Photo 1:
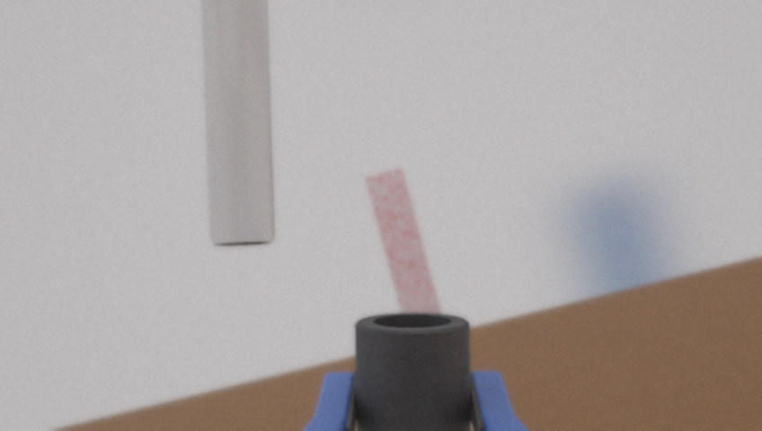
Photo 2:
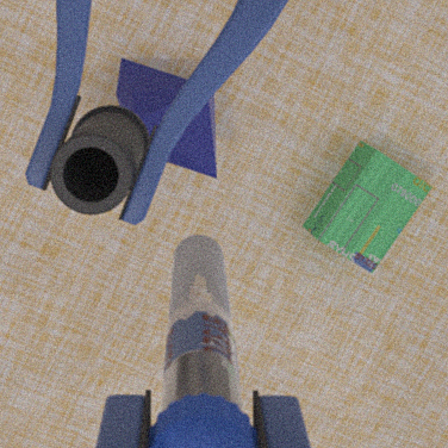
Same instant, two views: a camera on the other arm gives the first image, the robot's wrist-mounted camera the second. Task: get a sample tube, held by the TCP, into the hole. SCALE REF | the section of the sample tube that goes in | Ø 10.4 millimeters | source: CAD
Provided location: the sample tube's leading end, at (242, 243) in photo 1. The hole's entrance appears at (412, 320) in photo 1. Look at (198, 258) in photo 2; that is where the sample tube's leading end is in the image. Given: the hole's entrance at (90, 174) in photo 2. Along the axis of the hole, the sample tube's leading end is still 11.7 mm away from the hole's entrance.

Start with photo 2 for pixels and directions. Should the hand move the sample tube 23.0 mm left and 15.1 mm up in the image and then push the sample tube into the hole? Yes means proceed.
Yes. It's already straight, so go ahead.
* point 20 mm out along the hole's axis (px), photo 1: (410, 189)
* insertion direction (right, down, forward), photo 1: [0.01, 1.00, 0.04]
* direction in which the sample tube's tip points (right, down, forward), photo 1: [0.03, 1.00, 0.04]
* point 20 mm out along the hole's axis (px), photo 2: (79, 191)
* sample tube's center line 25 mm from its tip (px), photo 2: (199, 291)
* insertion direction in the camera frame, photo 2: [0.04, -0.19, 0.98]
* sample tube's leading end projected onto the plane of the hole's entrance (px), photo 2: (199, 245)
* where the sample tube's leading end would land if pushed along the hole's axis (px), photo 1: (244, 316)
